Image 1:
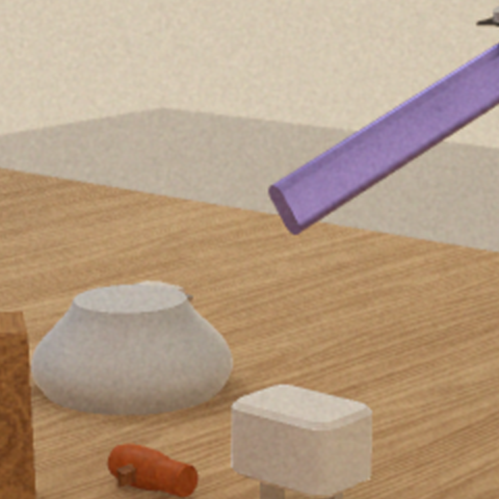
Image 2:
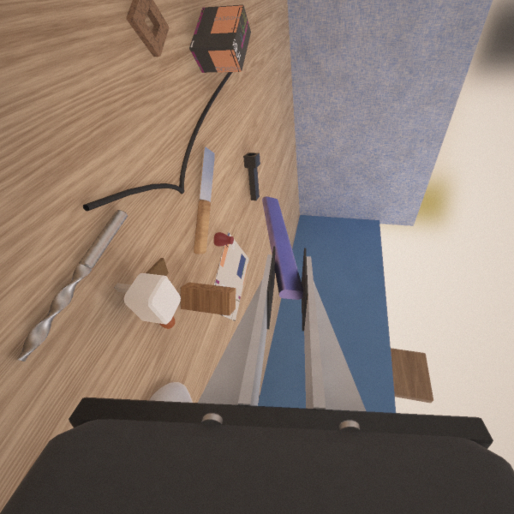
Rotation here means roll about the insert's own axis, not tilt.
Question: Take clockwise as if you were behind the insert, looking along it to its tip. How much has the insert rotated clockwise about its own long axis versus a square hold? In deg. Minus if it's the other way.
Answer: 16
